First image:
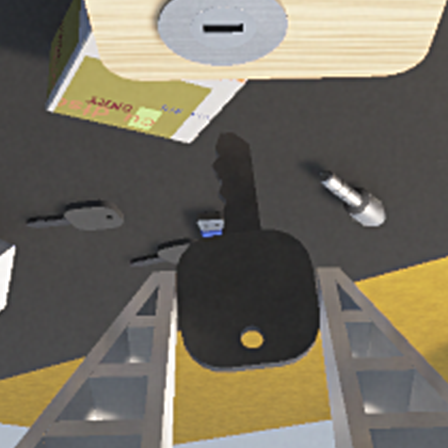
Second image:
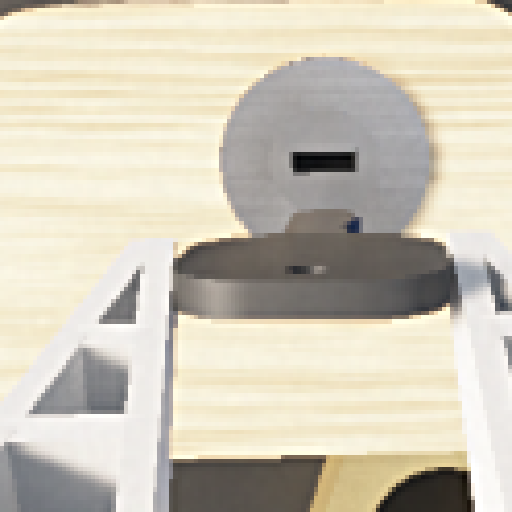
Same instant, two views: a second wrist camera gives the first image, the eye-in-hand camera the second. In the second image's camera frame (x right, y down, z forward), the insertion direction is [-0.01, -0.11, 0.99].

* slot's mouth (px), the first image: (223, 28)
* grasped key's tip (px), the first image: (226, 136)
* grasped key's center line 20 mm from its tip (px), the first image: (238, 229)
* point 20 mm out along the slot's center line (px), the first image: (224, 108)
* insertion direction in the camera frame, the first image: [-0.02, -0.92, 0.40]
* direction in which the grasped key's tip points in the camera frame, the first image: [-0.11, -0.91, 0.39]
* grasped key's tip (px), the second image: (331, 219)
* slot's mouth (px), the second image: (324, 161)
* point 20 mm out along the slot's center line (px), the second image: (330, 182)
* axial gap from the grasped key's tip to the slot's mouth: 28.3 mm
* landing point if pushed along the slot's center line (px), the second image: (323, 186)
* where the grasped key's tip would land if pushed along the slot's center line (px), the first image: (223, 18)
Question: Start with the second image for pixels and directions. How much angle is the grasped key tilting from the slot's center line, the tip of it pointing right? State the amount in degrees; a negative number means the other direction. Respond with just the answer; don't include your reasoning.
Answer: 5
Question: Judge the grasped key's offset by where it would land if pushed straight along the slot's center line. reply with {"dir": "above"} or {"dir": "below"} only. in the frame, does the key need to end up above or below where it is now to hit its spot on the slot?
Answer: {"dir": "above"}
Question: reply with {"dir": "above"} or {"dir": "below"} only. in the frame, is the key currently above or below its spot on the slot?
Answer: {"dir": "below"}
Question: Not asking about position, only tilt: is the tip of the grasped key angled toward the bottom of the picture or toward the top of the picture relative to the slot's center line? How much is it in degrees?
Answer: 0°
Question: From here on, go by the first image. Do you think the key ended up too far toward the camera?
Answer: Yes
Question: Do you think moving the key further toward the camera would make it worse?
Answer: Yes
